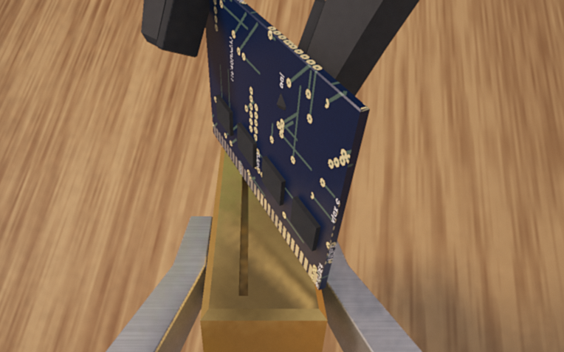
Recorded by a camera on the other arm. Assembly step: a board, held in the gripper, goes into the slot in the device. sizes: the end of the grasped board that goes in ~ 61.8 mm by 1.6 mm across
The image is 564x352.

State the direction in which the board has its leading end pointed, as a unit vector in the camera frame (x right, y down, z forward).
[0.00, 0.67, 0.75]

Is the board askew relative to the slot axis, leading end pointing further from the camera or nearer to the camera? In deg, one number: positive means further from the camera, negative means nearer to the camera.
12

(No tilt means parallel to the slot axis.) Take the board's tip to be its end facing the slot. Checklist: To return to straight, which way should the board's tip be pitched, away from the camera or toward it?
The tip should be pitched 12° toward the camera.

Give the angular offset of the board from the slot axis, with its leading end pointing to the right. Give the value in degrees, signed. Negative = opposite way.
0

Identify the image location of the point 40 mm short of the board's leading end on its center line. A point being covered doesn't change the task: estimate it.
(264, 43)

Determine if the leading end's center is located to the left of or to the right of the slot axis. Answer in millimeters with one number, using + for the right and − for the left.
4

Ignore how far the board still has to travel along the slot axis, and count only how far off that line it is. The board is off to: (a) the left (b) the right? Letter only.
b

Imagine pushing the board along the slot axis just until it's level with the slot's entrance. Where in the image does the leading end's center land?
(259, 221)

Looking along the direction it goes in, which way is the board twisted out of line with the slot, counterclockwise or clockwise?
It's twisted 25° counterclockwise out of line.

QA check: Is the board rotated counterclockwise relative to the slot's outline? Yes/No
Yes

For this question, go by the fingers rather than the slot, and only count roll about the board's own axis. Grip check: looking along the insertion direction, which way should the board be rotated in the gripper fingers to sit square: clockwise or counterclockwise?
Counterclockwise

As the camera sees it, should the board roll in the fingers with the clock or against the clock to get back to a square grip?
against the clock

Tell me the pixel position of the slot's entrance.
(244, 213)

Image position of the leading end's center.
(259, 197)

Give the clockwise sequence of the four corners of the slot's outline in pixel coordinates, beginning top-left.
(242, 162), (248, 162), (248, 293), (238, 293)

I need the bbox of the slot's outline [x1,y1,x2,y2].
[238, 162, 248, 293]

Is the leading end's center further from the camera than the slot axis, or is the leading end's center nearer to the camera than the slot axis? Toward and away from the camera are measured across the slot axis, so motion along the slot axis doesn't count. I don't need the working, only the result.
Nearer
